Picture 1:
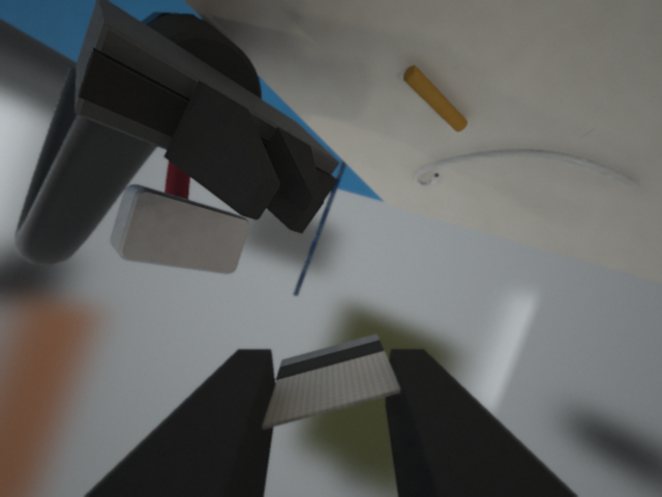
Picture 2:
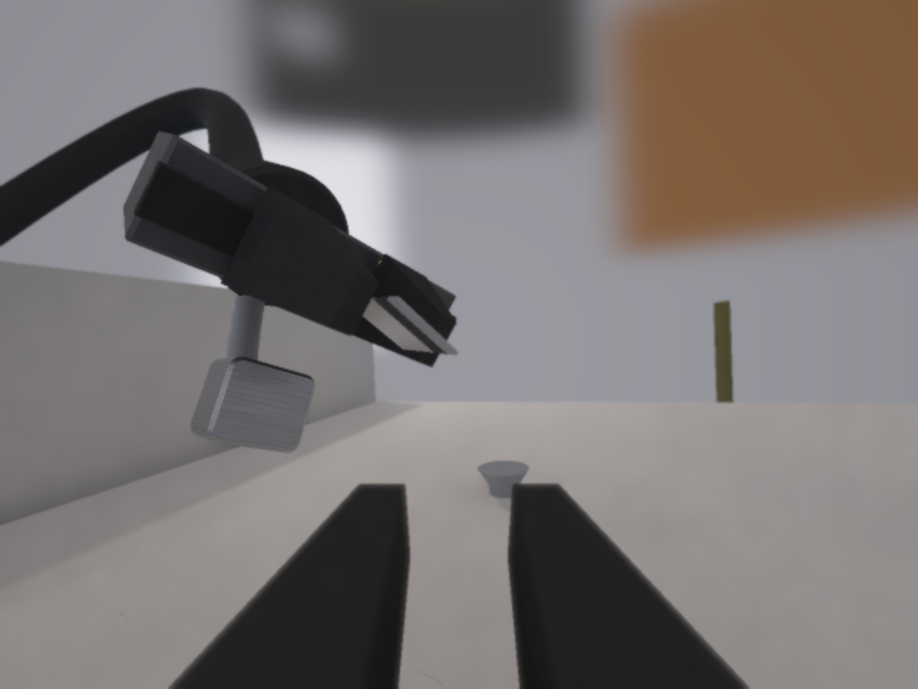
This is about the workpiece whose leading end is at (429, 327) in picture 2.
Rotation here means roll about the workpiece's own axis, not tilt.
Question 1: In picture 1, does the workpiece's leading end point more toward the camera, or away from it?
Away
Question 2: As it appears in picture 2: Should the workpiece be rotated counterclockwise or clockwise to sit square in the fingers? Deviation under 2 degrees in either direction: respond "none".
Counterclockwise
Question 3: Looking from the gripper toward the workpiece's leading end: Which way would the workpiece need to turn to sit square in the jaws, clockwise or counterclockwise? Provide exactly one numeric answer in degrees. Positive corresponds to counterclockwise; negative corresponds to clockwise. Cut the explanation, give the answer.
-15
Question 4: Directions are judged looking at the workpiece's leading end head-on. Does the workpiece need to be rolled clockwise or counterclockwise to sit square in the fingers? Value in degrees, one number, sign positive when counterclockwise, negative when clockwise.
15
